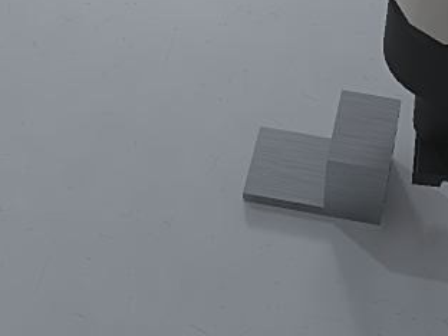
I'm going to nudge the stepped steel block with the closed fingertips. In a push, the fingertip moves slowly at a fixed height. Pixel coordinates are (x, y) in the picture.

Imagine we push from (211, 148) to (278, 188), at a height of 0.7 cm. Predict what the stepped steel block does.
It slides, and turns counterclockwise by about 15° (seen from above).
